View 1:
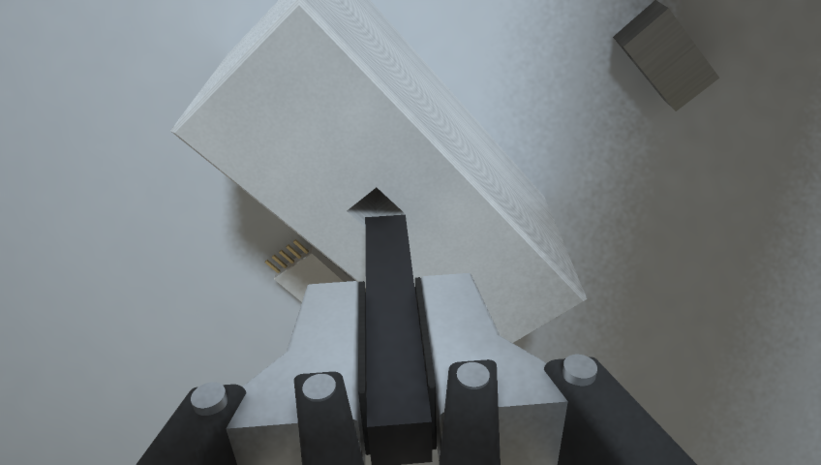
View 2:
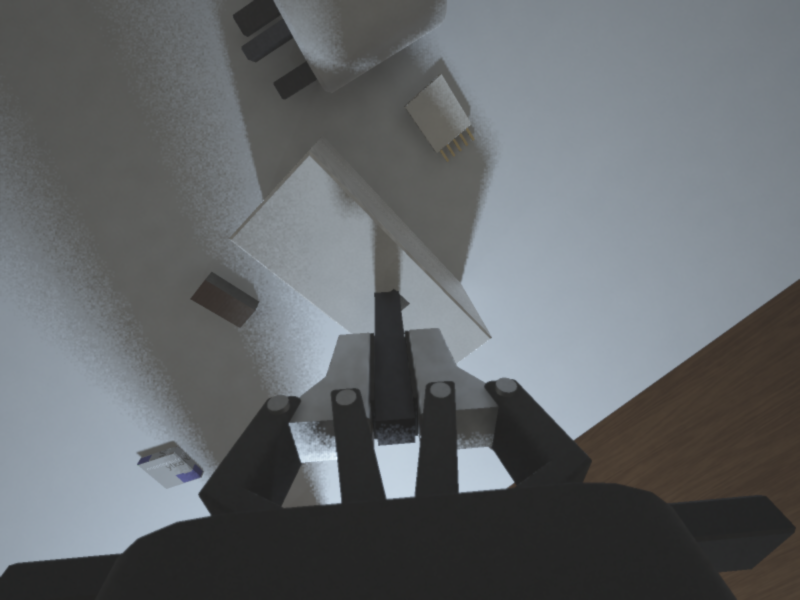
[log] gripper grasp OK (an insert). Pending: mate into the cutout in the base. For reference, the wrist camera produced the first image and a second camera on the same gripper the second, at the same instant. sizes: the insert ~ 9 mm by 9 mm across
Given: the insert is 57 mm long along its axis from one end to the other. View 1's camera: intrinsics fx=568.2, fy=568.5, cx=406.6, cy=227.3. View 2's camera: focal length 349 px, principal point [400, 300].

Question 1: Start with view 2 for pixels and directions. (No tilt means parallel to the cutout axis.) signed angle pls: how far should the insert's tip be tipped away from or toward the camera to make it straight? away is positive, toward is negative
+2°

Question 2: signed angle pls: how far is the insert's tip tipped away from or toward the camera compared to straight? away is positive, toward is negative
-2°

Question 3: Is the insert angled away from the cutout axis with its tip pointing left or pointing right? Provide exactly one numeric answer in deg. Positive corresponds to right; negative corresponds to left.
3

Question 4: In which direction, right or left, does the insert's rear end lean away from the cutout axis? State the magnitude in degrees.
left, 3°

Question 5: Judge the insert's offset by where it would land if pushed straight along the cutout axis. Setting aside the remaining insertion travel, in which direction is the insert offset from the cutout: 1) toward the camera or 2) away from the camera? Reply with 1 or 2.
1
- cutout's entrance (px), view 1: [375, 212]
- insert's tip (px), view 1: [386, 232]
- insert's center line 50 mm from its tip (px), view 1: [398, 408]
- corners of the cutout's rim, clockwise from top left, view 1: [346, 211], [376, 187], [404, 213], [374, 235]
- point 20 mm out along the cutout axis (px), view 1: [373, 266]
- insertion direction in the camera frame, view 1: [-0.02, -0.57, 0.82]
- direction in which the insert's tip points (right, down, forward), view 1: [-0.07, -0.53, 0.84]
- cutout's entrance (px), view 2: [393, 303]
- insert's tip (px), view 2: [387, 302]
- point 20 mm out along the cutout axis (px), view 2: [398, 333]
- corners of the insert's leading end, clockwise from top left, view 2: [374, 292], [399, 291], [399, 311], [376, 313]
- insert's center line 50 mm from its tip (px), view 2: [394, 409]
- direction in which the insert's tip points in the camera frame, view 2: [-0.07, -0.53, 0.84]
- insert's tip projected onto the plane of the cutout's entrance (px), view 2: [386, 297]
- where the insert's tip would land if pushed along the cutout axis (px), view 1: [386, 223]

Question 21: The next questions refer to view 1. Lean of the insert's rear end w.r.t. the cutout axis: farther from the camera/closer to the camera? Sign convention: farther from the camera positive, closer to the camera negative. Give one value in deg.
-3
